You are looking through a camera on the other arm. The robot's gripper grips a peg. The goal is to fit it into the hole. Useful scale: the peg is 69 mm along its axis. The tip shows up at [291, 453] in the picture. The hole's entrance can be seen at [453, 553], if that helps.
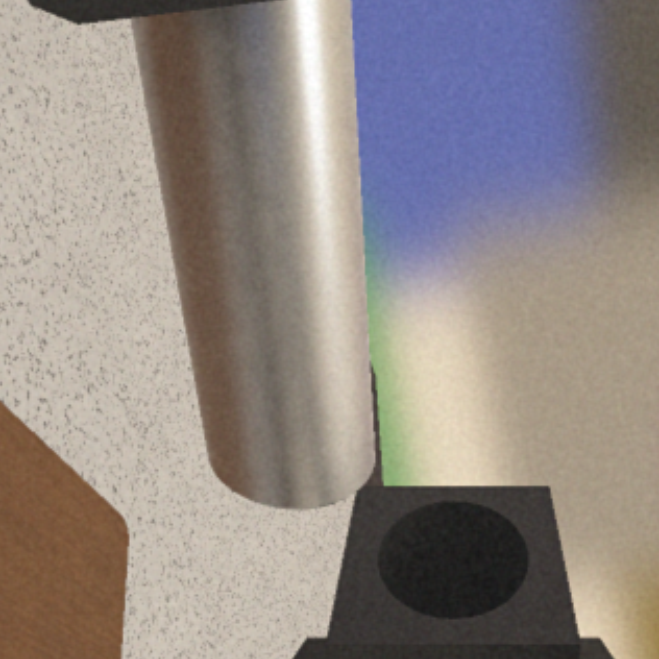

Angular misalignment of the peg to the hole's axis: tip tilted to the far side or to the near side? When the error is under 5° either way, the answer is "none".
none
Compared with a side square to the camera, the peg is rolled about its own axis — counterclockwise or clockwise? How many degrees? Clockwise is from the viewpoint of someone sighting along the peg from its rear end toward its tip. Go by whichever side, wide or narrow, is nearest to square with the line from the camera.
Counterclockwise, 11°
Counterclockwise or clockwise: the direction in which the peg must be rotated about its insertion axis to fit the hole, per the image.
clockwise
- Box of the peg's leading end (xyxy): [213, 408, 370, 509]
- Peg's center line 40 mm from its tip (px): [242, 28]
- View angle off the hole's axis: 57°
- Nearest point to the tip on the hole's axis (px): [453, 453]
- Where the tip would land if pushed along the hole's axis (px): [302, 554]
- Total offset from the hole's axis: 17.6 mm
